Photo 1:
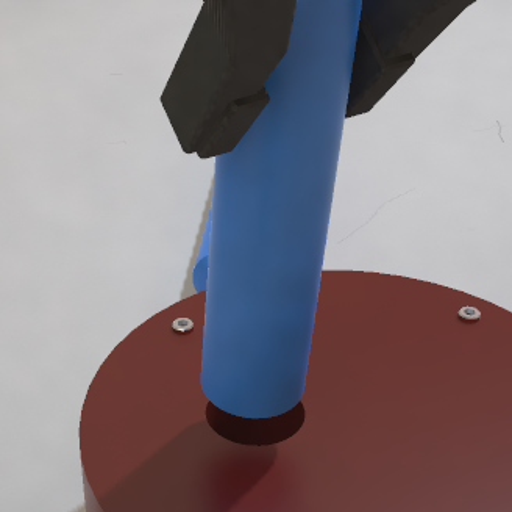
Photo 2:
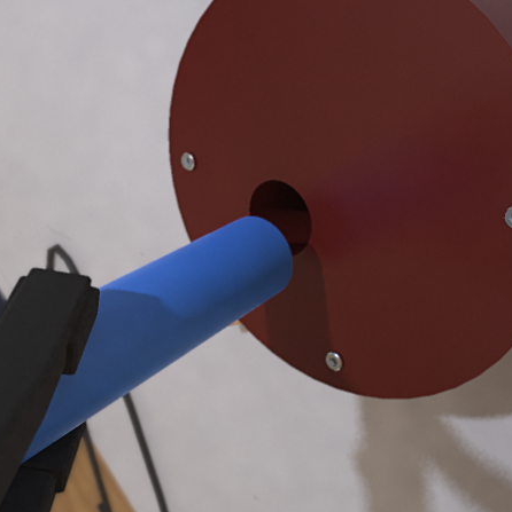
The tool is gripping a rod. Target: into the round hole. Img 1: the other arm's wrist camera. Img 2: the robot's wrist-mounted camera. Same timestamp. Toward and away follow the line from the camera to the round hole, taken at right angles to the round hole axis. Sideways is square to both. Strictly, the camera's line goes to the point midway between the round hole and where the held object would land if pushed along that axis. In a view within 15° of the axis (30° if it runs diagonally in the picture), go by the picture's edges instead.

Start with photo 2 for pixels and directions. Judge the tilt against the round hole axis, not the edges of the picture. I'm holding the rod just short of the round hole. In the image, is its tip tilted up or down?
Up

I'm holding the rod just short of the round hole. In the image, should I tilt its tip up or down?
Down

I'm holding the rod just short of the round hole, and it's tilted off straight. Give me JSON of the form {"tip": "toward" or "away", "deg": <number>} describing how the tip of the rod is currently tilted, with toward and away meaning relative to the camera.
{"tip": "away", "deg": 4}

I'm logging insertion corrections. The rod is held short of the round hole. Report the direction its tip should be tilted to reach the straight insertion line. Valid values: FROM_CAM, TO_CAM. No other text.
TO_CAM

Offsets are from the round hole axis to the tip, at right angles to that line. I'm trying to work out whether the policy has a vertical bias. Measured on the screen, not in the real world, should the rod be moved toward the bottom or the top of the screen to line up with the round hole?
Top

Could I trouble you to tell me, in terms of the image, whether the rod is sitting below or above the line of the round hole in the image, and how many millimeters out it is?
Below, 5.6 mm
